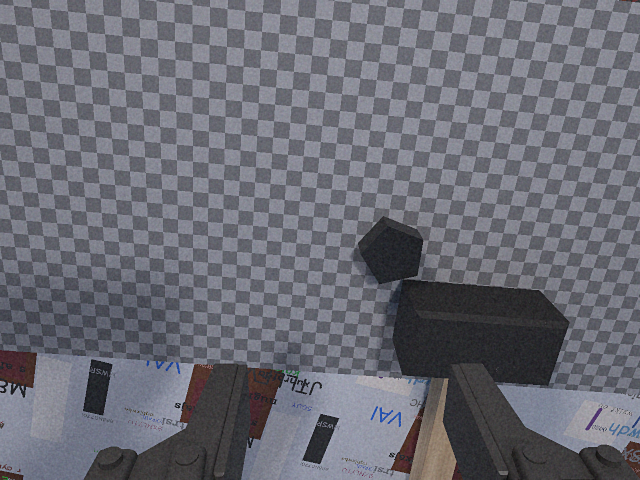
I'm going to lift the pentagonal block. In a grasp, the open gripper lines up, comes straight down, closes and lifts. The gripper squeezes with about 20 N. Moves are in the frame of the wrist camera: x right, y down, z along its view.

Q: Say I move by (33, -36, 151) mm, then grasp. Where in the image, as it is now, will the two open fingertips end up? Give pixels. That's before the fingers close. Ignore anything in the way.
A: (342, 250) and (433, 251)

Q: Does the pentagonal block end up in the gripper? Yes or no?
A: Yes
